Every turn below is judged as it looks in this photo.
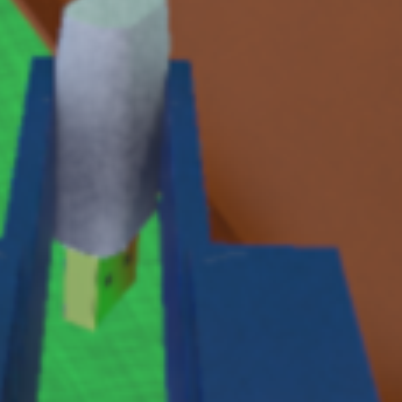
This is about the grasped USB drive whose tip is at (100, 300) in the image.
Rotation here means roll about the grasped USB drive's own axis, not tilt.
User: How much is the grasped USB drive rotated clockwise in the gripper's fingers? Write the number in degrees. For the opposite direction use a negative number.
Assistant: +27

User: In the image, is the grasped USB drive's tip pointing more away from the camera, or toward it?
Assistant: Away

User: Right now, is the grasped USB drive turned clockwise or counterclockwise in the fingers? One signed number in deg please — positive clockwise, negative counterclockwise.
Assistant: +27
